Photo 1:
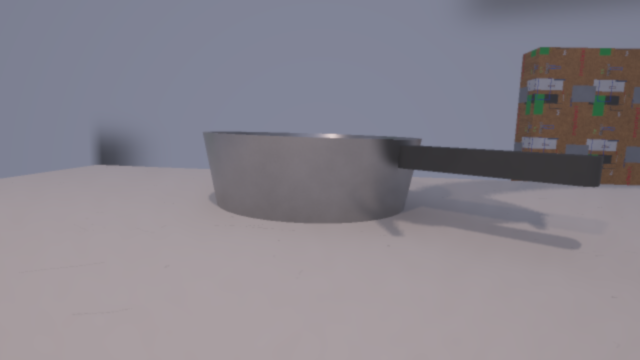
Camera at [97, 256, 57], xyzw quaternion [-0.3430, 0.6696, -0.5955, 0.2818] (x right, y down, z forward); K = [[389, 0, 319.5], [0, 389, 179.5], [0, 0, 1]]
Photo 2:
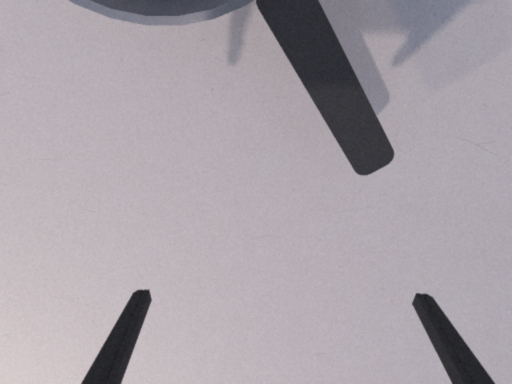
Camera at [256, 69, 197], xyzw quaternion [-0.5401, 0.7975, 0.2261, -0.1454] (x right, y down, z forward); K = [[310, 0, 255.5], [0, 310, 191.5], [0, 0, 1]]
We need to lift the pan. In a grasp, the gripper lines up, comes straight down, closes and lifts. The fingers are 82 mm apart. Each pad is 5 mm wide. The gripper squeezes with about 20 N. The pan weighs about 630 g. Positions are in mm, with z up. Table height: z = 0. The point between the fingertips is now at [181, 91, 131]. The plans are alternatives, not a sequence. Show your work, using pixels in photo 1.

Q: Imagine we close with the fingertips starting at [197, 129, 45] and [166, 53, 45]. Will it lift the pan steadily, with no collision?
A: Open fingertips: [419, 161] and [580, 162]
Their height above the table: 45 mm
Way in: a finger hits the pan at [582, 157].
Answer: No

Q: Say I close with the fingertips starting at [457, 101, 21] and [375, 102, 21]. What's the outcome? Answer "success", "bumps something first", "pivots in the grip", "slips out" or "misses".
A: Open fingertips: [222, 162] and [262, 171]
Their height above the table: 21 mm
Way in: clear.
The fingers overlap it by 31 mm from their tips.
Width at the pads: 11 mm
Once gripped, the pads press on it about 25° from head-on.
Weight: about 630 g
Center of mass: [317, 179], 83 mm horizontally from the middle of where it's gripped
That's more twist than the pads can resist.
Answer: pivots in the grip
